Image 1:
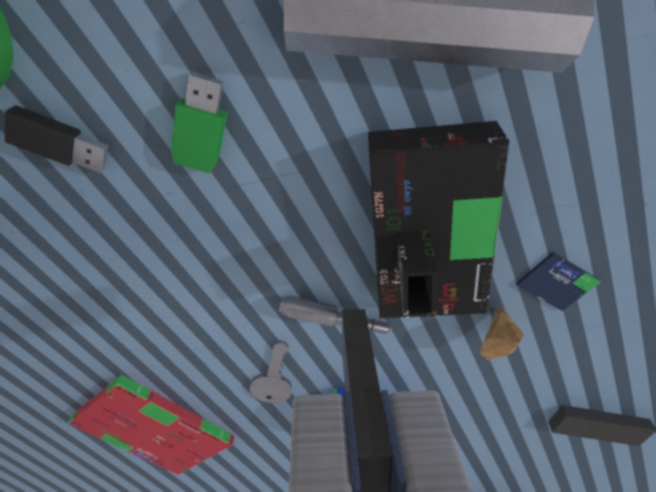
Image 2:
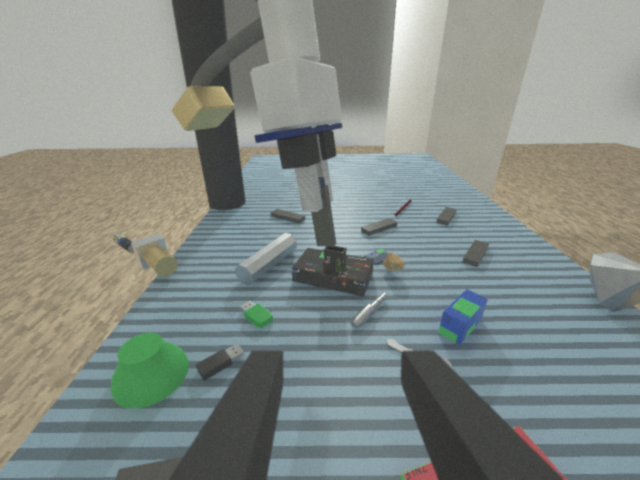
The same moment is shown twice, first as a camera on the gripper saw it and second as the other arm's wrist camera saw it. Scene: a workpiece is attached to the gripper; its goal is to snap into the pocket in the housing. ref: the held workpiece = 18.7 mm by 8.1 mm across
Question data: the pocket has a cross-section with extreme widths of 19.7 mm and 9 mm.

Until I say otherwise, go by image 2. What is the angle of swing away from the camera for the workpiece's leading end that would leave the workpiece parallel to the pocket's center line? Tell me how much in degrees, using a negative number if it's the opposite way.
9
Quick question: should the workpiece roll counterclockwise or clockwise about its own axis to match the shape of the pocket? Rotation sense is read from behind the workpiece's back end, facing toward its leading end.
Counterclockwise
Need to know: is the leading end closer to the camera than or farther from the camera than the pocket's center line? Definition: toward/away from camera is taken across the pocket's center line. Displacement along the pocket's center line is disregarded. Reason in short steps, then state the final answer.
Image 2: leading end at (326, 245), pocket at (335, 248)
Image 1: leading end at (353, 330), pocket at (420, 295)
Let g be the gap along the axis, d the offset away from image 2's camera, and s the offset to the right in image 2
s ≈ -9.0 mm
In image 2 it looks 3.3 mm out along the axis: 0.86 g + 0.5 d + 0.01 s = 3.3
In image 1 it looks -25.0 mm across the axis (right is positive): 0.98 d + 0.18 s = -25.0
Solving: g = 17.8 mm, d = -23.9 mm
So: Closer
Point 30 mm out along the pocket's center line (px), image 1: (430, 357)
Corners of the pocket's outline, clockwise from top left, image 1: (407, 276), (432, 274), (431, 313), (408, 314)
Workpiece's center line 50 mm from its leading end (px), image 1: (368, 447)
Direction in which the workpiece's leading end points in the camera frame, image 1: [-0.03, -0.43, 0.90]
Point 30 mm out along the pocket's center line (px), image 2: (335, 224)
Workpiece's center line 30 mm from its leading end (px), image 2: (322, 217)
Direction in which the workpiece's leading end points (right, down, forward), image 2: [0.15, 0.93, 0.33]
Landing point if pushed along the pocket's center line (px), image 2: (326, 260)
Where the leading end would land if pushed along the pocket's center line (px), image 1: (353, 296)
